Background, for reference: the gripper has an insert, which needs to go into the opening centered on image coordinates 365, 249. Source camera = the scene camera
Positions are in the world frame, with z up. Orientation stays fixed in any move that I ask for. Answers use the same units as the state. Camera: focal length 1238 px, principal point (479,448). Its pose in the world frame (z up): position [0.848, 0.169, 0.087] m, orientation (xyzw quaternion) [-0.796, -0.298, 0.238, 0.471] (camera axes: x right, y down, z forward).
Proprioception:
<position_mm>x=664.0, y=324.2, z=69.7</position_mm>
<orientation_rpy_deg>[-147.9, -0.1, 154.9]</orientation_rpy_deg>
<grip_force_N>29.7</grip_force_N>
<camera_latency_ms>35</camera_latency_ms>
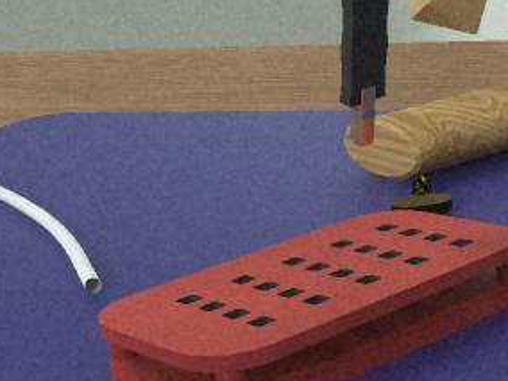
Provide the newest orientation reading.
[-147.9, -0.1, 154.9]
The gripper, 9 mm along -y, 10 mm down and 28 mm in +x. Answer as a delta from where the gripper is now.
x=28.0, y=-9.0, z=-10.0
